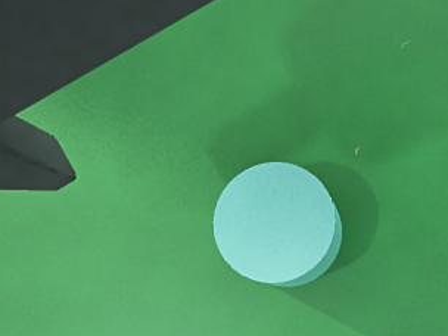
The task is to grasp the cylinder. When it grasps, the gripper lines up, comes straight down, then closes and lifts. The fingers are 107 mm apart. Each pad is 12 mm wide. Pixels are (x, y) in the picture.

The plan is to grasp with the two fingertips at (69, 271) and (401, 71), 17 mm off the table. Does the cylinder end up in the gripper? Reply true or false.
false
